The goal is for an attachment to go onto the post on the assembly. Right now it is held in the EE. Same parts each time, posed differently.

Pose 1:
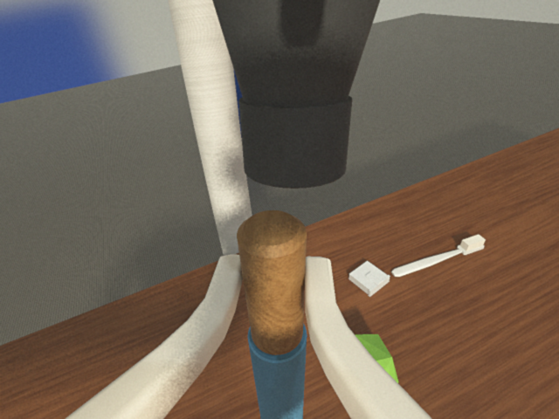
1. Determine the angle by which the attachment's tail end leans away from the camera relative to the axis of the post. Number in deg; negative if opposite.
9
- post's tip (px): (271, 226)
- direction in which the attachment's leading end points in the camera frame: [0.02, 0.88, 0.48]

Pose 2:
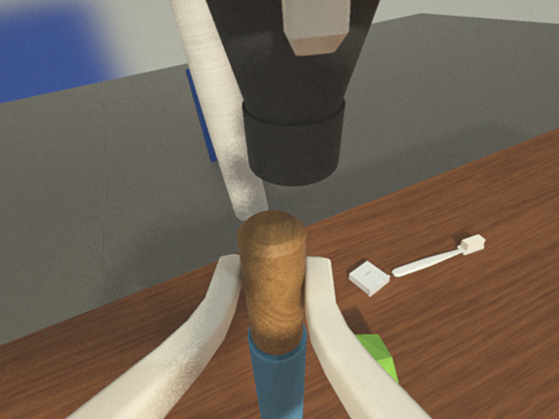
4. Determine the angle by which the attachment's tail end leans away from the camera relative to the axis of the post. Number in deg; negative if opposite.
-5
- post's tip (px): (271, 226)
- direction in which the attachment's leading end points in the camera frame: [0.04, 0.73, 0.69]

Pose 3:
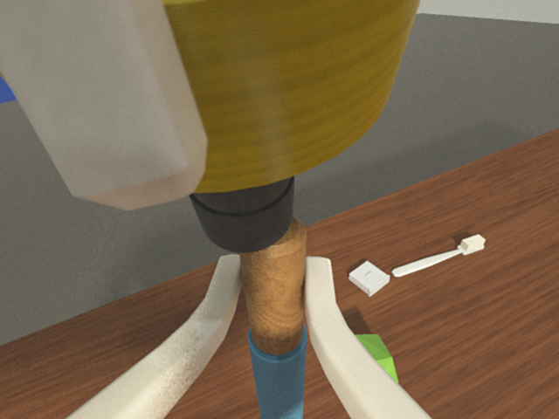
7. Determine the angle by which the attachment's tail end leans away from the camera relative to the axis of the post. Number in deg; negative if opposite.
-18
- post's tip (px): (271, 226)
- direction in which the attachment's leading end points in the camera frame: [0.02, 0.55, 0.83]

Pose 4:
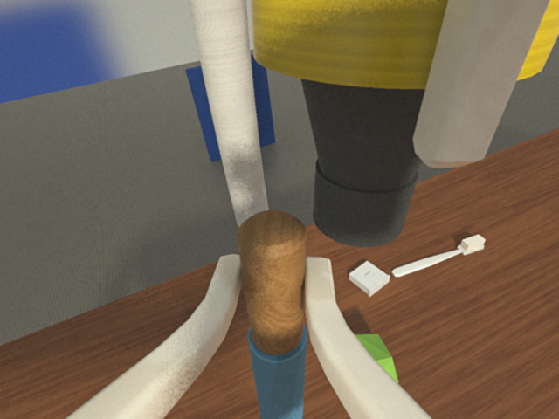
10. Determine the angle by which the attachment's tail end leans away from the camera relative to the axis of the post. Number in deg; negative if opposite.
1
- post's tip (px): (271, 226)
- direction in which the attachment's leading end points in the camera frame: [0.02, 0.79, 0.61]

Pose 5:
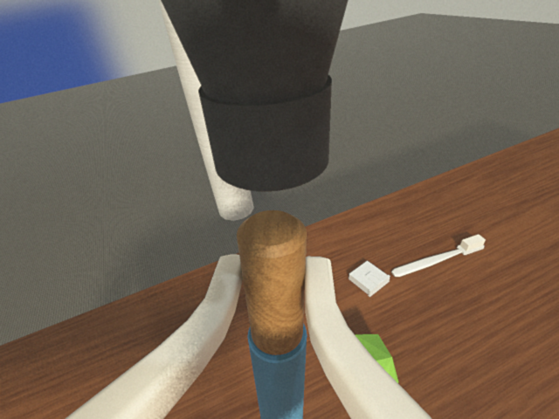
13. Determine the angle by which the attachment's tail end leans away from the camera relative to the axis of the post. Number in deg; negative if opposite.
0
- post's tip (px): (271, 226)
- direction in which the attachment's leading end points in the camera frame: [0.07, 0.78, 0.62]

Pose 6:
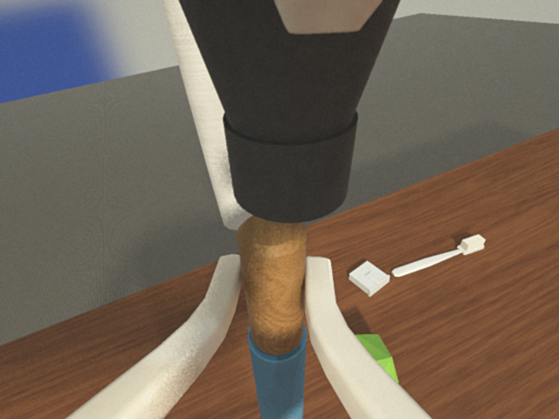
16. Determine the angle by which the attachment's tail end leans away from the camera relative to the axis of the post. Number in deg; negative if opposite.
-2
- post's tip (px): (271, 226)
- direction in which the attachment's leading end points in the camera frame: [0.03, 0.76, 0.65]

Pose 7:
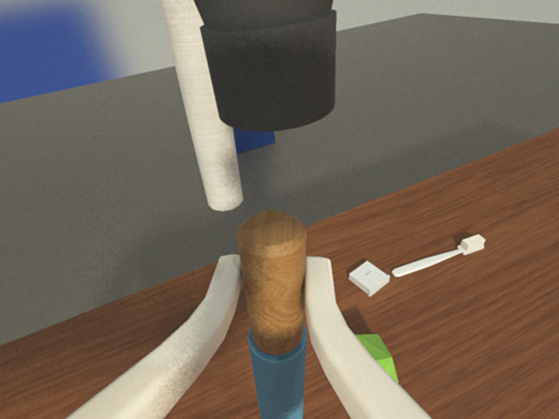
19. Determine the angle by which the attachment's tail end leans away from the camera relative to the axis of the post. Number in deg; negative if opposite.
0
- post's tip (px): (271, 226)
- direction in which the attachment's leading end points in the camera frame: [0.10, 0.78, 0.62]

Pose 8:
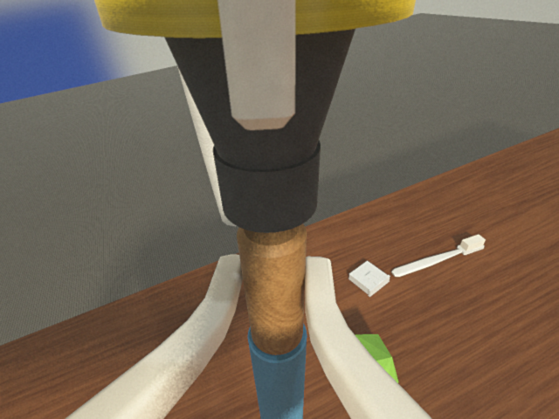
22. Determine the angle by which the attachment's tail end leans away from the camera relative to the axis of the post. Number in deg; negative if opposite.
0
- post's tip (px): (271, 226)
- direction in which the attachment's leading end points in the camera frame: [0.03, 0.79, 0.62]
